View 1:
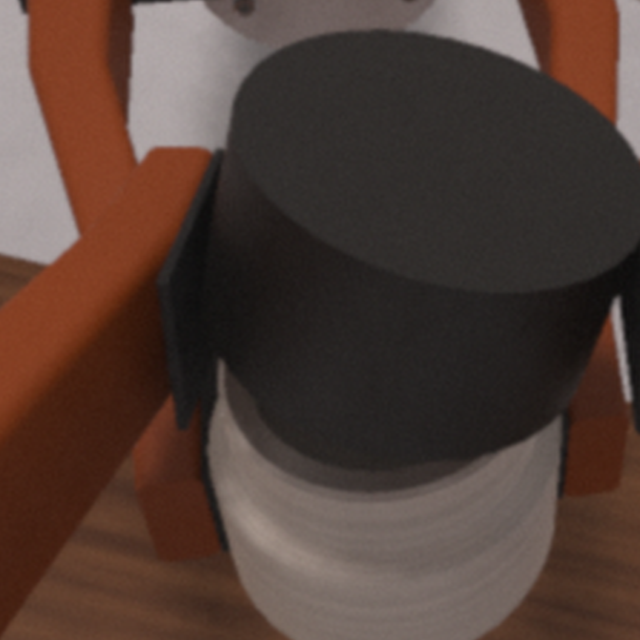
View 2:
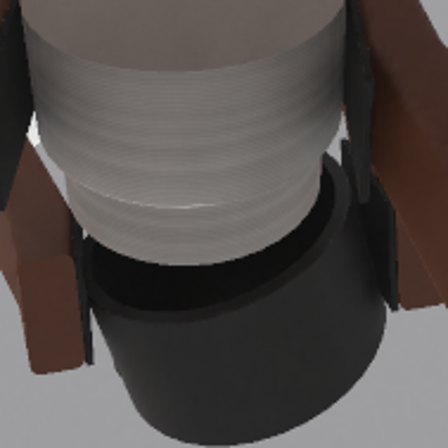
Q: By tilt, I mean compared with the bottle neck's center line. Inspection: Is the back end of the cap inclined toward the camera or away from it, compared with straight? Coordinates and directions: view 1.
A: The back end is inclined 7° away from the camera.
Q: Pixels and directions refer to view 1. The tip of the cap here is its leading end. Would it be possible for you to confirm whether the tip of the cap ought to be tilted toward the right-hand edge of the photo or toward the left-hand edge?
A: It ought to be tilted toward the right-hand edge.
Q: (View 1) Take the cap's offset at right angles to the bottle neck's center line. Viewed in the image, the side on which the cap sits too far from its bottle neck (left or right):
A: Right
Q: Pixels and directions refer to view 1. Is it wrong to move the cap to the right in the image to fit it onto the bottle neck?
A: Yes
